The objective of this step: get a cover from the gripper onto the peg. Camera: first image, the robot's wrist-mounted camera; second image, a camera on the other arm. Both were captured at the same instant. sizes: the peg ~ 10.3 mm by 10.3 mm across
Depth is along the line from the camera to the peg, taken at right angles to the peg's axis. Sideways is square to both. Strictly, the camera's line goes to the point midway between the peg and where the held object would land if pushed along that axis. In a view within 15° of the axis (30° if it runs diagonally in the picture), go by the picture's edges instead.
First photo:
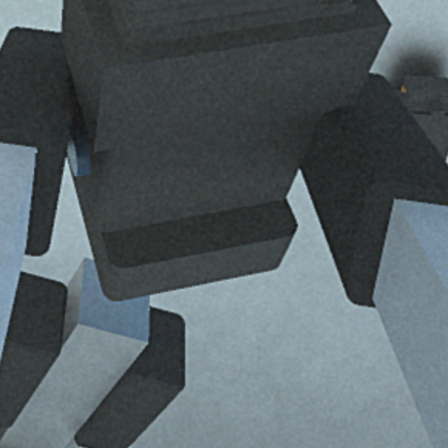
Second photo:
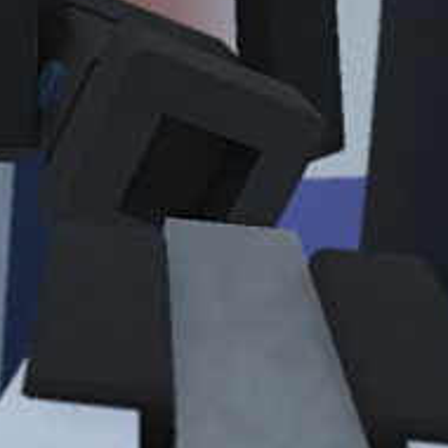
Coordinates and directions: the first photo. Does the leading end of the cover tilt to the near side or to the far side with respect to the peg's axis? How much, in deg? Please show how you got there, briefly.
Leading end at (167,202)
30 mm back along its center line: (207,50)
If it were straight, that would be at (276,42)
The difference has a component of 37.0 px to the near side
At about 6.19 px/mm, that's 37.0 / 6.19 = 6.0 mm
Its back end leans asin(6.0 / 30) = 12° that way, so its leading end points to the far side
Final answer: far side, 12°
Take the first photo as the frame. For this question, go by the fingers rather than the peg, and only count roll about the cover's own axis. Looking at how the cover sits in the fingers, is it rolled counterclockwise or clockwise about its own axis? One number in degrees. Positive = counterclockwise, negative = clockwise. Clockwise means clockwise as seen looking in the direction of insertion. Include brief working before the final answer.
Across its leading end, its midline runs from (82,217) to (250,187)
Square in the fingers, that would run from (80,189) to (257,215)
So it's rolled about 20° counterclockwise
Final answer: 20
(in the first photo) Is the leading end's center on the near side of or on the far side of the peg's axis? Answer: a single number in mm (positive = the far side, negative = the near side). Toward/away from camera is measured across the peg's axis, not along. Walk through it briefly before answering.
The first photo: leading end at (167,202), peg at (115,298)
The second photo: leading end at (188,181), peg at (223,284)
Let g be the gap along the axis, d the offset away from the first photo's camera, and s the offset to the right in the first photo
s ≈ -1.5 mm
In the first photo it looks 13.0 mm out along the axis: 0.56 g + 0.83 d + 0.01 s = 13.0
In the second photo it looks 10.4 mm out along the axis: 0.37 g - 0.91 d + 0.2 s = 10.4
Solving: g = 25.4 mm, d = -1.4 mm
Final answer: -1.4
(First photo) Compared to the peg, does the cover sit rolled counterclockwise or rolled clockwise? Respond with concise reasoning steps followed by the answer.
Across its leading end, its midline runs from (82,217) to (250,187)
Matched to the peg, that would run from (80,190) to (256,214)
So it's rolled about 20° counterclockwise
Final answer: counterclockwise
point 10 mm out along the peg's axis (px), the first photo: (140,263)
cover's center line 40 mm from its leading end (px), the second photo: (105,52)
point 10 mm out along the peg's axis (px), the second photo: (216,242)
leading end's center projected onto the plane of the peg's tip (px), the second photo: (199,275)
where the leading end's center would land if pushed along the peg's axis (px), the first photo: (102,299)
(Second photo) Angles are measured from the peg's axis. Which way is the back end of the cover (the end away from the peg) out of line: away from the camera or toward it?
Toward it
